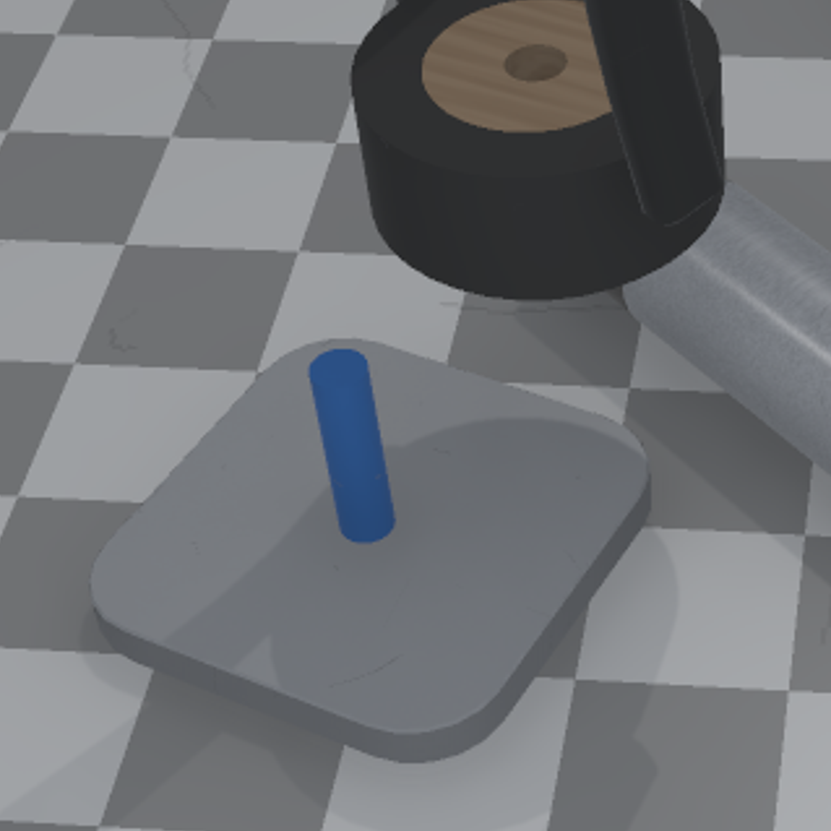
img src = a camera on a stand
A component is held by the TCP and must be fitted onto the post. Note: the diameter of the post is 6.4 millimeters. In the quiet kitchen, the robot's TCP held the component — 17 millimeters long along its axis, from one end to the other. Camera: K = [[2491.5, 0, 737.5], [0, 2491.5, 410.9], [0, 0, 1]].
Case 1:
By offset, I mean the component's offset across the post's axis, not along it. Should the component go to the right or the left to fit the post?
It should go to the left.
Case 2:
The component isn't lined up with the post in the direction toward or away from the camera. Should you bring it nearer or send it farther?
Nearer
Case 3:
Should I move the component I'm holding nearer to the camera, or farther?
I should move it nearer.
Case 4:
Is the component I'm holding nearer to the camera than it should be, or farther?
It's farther than it should be.
